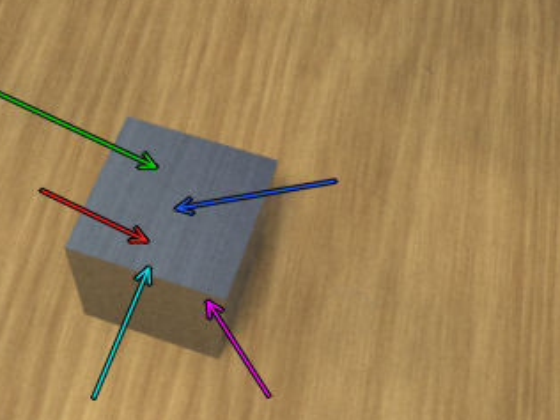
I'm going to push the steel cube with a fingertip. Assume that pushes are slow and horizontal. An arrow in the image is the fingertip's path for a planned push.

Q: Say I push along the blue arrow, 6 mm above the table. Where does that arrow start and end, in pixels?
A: From (334, 181) to (177, 208)

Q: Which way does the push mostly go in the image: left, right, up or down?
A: left

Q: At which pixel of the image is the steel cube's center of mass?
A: (174, 242)

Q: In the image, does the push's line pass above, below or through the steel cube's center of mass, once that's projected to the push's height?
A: Above it

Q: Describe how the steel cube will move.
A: It slides, and turns counterclockwise by about 10° (seen from above).
